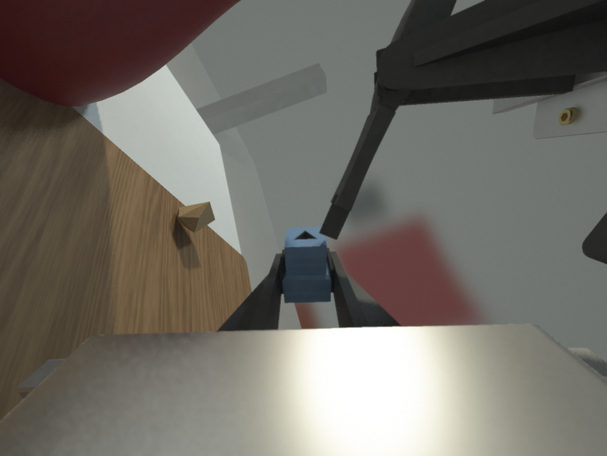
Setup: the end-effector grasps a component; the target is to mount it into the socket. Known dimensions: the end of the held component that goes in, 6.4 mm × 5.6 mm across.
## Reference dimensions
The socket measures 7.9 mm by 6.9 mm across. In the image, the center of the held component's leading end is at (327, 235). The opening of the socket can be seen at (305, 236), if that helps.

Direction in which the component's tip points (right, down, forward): [-0.38, 0.91, 0.19]
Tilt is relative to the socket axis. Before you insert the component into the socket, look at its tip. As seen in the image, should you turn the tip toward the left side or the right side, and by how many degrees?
The right side, 24 degrees
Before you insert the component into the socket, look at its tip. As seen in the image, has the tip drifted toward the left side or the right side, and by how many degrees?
The left side, 24 degrees
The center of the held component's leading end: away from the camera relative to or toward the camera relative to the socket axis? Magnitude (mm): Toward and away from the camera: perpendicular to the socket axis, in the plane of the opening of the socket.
5 mm toward
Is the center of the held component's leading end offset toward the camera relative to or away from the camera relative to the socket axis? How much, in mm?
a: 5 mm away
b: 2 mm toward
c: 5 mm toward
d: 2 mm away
c
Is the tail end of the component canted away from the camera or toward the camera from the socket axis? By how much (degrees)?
15° away
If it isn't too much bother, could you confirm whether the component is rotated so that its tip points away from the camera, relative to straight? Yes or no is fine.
No
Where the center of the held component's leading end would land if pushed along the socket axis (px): (326, 243)
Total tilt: 28°
